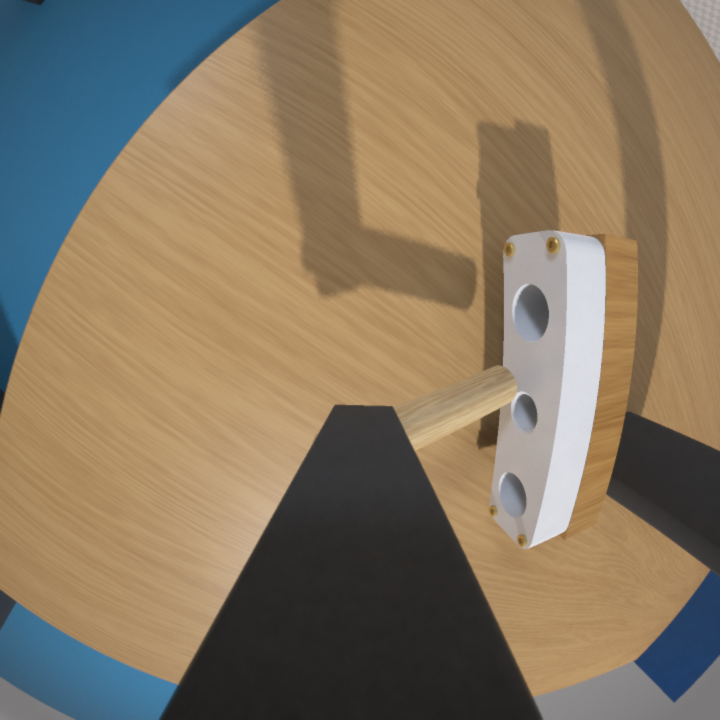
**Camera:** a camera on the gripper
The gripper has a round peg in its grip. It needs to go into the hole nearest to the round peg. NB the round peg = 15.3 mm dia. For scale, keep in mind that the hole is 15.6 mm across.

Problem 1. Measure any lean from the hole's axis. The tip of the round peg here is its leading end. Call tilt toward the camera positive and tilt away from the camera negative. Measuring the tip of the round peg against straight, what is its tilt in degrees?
-13°

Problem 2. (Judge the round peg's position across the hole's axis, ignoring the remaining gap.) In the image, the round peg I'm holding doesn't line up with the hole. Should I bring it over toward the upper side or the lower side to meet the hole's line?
lower

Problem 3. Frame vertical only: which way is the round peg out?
Toward the top

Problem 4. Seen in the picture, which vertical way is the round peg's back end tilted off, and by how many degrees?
Down, 11°

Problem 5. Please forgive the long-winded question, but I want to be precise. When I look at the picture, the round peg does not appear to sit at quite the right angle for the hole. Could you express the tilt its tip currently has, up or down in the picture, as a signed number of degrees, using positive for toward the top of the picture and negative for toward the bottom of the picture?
+11°
